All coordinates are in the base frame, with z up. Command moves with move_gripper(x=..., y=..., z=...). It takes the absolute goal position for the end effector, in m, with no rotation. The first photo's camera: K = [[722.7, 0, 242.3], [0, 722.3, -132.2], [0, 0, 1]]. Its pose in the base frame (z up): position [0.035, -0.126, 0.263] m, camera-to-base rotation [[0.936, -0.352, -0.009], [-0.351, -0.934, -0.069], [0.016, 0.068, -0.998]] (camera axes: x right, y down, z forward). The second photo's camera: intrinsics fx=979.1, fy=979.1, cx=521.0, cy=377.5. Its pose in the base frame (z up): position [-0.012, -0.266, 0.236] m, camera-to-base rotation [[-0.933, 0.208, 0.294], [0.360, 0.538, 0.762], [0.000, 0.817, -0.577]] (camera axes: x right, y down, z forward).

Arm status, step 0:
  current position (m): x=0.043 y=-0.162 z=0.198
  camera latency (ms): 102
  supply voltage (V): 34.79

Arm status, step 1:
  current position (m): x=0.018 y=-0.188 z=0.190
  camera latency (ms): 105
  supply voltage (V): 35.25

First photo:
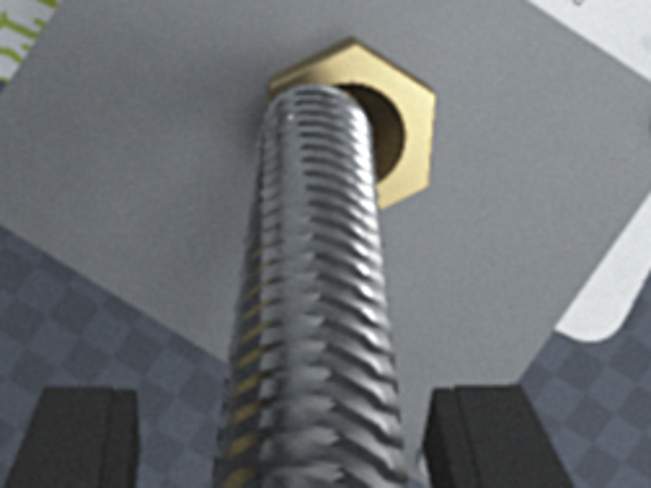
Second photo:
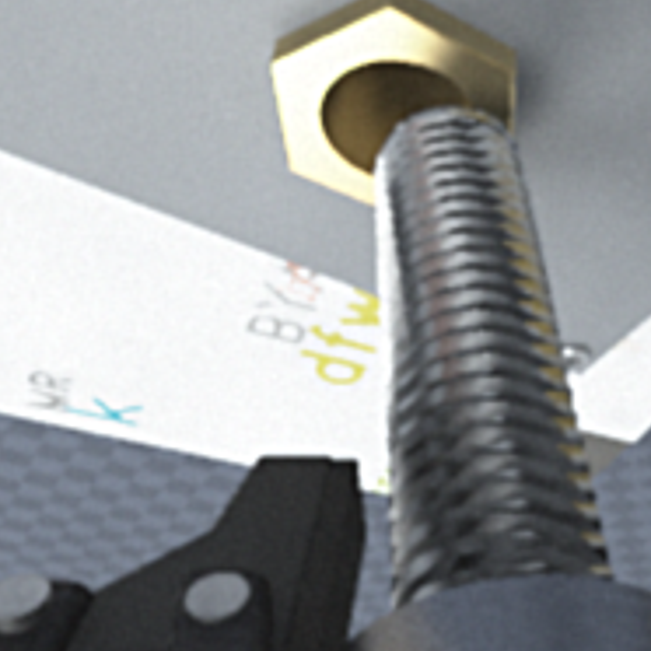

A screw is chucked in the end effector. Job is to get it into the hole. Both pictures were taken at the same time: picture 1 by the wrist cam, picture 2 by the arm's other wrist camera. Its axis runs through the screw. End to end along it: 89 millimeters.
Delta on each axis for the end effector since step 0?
x=-0.025 y=-0.026 z=-0.008

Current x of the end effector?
0.018 m

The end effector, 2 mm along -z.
move_gripper(x=0.018, y=-0.188, z=0.188)

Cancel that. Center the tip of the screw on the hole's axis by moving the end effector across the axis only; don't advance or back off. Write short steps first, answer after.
Now at x=0.018 y=-0.188 z=0.190
Move by x=0.005 y=-0.006 z=0.000
x: 0.018 + 0.005 = 0.023
y: -0.188 - 0.006 = -0.194
z: 0.190 + 0.000 = 0.190
So: move_gripper(x=0.023, y=-0.194, z=0.190)
